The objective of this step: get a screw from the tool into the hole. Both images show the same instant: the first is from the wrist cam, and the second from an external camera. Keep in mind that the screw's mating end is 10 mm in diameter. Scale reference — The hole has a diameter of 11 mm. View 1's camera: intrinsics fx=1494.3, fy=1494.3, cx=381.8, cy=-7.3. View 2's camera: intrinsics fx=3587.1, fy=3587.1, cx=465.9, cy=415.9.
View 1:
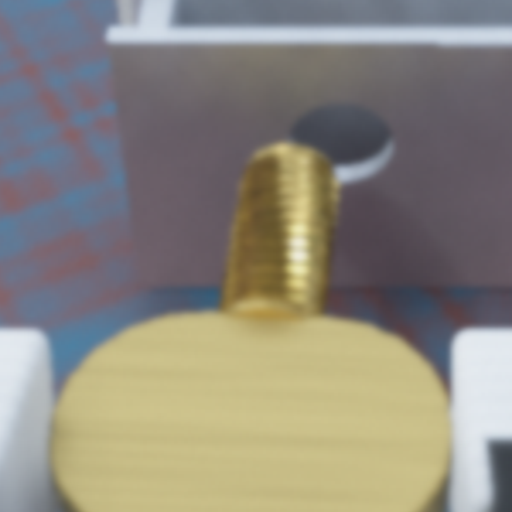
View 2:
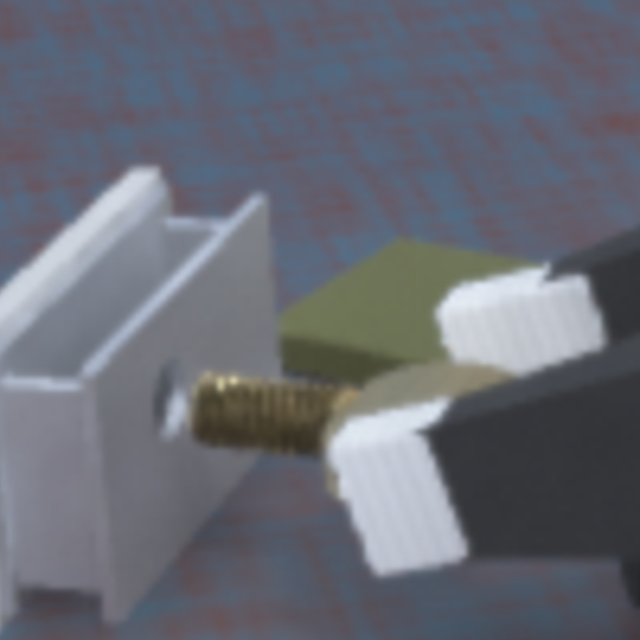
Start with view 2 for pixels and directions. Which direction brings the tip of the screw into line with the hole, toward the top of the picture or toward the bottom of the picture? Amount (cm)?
0.10 cm up
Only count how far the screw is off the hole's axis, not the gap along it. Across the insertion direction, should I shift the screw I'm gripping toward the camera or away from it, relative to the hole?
I should shift it away from the camera.
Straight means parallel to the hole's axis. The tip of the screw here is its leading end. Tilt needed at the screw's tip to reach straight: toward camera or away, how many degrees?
Toward, 2.9°
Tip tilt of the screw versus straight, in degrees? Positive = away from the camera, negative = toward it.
+2.9°
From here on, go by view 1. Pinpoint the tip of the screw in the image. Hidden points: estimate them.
(291, 178)
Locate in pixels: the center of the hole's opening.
(341, 142)
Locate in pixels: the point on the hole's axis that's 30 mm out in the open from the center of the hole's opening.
(335, 372)
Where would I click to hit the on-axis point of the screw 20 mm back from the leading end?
(269, 333)
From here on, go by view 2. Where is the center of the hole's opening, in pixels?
(170, 398)
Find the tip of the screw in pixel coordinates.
(203, 408)
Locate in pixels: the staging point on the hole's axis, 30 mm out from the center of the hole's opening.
(384, 416)
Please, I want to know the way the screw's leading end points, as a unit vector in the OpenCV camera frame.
[-0.93, -0.10, 0.34]
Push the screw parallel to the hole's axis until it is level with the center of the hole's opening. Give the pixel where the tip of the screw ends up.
(155, 404)
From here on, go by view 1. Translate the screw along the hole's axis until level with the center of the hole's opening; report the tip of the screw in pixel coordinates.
(293, 133)
